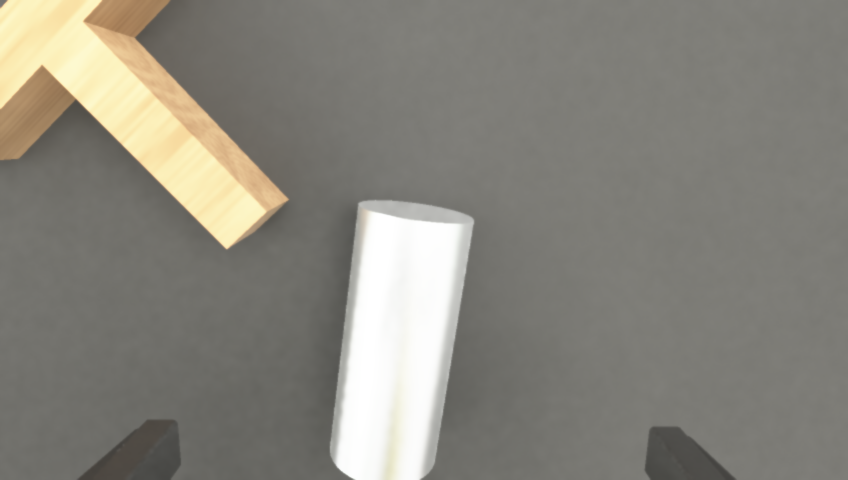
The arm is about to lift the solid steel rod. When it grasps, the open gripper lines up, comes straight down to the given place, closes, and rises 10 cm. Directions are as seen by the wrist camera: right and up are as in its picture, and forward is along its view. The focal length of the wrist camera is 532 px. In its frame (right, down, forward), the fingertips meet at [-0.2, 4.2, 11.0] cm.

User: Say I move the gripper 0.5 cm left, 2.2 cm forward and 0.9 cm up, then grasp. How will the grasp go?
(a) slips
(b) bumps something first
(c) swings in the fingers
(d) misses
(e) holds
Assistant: d

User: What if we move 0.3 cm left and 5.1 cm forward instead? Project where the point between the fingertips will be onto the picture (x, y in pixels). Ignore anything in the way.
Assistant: [406, 380]

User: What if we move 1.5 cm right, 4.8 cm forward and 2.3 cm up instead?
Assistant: [469, 306]

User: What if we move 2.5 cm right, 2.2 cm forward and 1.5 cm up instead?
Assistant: [517, 349]

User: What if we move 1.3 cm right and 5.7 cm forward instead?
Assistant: [459, 375]

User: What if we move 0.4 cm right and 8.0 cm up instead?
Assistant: [432, 56]

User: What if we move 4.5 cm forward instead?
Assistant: [417, 385]
